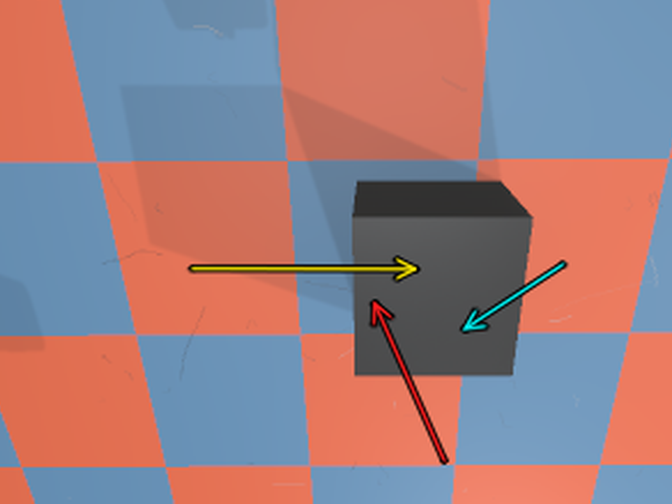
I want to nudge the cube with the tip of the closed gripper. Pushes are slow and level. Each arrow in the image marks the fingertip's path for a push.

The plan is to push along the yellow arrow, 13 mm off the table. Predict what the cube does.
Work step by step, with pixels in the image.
The push goes from (191, 268) to (415, 268).
In the image, it goes mostly right.
The center of mass is at (431, 274). Projected to the push's height, it's at (429, 268).
The push's line passes through the center of mass.
Pushing right, through the center of mass, slides it with almost no turn.
Answer: It slides along with almost no turn.
